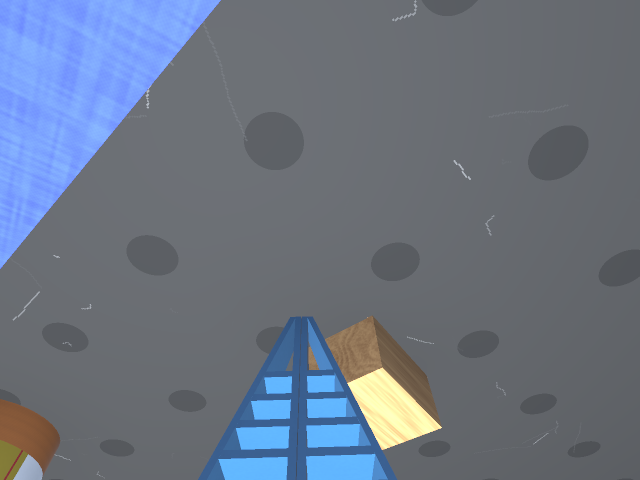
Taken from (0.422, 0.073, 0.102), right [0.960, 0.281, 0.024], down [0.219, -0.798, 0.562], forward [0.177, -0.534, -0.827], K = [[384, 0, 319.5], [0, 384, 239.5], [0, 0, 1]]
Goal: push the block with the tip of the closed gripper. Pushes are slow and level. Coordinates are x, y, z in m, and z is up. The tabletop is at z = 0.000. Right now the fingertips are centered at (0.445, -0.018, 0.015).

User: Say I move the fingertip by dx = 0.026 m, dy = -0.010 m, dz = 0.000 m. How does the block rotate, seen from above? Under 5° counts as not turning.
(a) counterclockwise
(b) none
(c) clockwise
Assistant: c

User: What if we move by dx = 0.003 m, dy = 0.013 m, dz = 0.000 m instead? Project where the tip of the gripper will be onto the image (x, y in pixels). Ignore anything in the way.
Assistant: (322, 301)
